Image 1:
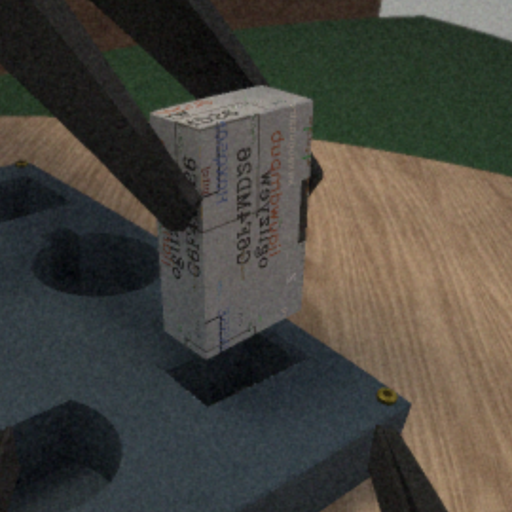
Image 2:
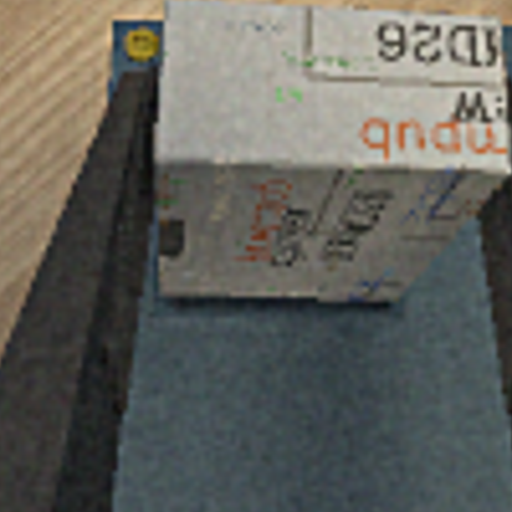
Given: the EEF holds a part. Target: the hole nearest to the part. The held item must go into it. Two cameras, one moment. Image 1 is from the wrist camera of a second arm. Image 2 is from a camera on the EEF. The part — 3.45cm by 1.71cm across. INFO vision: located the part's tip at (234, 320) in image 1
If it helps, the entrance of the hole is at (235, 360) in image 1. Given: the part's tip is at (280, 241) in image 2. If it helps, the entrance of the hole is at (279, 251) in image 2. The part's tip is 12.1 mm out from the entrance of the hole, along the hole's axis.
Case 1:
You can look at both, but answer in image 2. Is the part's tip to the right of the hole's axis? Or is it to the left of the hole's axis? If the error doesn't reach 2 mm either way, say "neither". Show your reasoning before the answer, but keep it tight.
Lower end at (280, 241), hole at (279, 251)
Gap along the axis ≈ 12.1 mm
Pushed straight in, it lands at (280, 264)
Its miss has a component of 0.3 px to the right
Scale that way ≈ 6.35 px/mm
Offset = 0.3 / 6.35 = 0.0 mm
Answer: neither

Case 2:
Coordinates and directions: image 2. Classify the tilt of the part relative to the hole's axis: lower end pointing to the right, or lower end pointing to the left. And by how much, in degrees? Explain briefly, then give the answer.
Lower end at (280, 241)
50 mm back along its center line: (323, 120)
If it were straight, that would be at (277, 98)
The difference has a component of 45.1 px to the right
At about 9.4 px/mm, that's 45.1 / 9.4 = 4.8 mm
Its back end leans asin(4.8 / 50) = 6° that way, so its lower end points to the left
Answer: Left, 6 degrees

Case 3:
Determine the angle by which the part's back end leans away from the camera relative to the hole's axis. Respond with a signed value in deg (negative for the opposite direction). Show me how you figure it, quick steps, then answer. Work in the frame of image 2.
If it were straight, the part would be seen about 18° from end-on
It's seen about 16° from end-on
Its back end leans 18 - 16 = 2° nearer to the camera, so its lower end points further from the camera
Answer: -2
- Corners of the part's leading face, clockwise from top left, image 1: (166, 332), (258, 287), (298, 310), (206, 359)
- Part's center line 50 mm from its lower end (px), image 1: (234, 145)
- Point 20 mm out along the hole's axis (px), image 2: (279, 209)
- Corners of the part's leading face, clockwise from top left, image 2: (167, 184), (391, 192), (393, 297), (163, 290)
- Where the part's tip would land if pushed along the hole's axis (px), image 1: (229, 356)

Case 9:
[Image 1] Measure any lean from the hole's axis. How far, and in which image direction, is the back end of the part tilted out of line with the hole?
6° to the left

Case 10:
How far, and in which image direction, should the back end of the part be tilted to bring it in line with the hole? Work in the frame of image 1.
6° to the right
